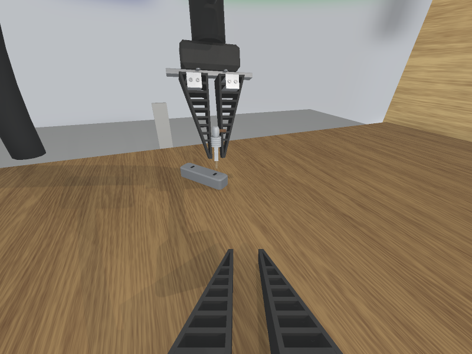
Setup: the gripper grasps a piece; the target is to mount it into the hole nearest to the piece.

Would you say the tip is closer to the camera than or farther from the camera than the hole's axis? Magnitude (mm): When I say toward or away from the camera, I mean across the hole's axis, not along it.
Unclear from this view: somewhere between 5.0 mm closer and 8.0 mm farther. I'd look again from closer, or from another side.

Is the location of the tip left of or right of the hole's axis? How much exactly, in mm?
Right, 2.6 mm

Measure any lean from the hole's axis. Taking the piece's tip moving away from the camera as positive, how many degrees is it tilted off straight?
-6°

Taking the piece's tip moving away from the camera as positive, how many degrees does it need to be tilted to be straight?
6°
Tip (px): (216, 167)
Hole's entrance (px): (214, 174)
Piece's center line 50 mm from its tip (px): (215, 131)
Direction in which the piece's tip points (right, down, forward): [-0.02, 0.90, 0.43]
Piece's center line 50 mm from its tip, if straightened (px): (215, 132)
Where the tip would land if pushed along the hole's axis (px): (216, 172)
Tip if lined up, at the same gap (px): (214, 169)
